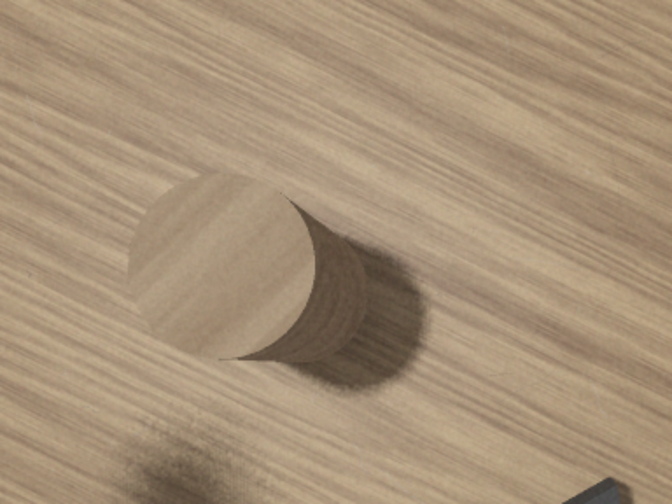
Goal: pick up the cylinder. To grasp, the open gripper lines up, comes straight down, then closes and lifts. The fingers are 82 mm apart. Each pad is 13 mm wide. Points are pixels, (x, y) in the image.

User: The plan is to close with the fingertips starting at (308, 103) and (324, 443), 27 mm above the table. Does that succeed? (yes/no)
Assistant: yes
